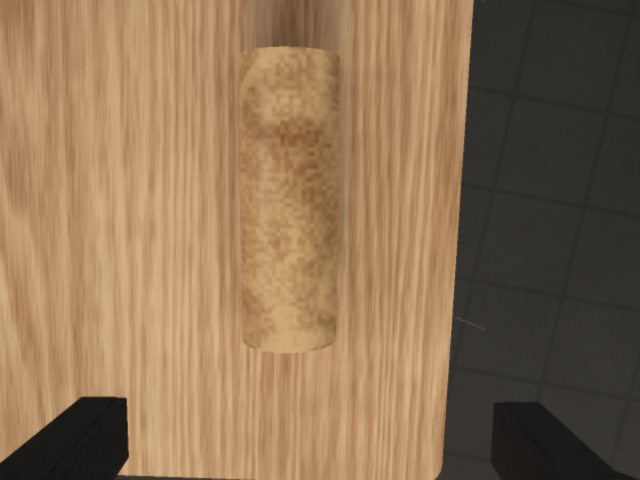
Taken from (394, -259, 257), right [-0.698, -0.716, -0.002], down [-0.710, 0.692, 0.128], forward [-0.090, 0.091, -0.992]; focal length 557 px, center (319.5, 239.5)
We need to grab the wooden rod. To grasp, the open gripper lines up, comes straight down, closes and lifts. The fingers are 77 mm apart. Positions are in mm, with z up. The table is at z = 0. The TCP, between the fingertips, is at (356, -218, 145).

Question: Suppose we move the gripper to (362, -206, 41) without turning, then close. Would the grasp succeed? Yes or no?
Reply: No
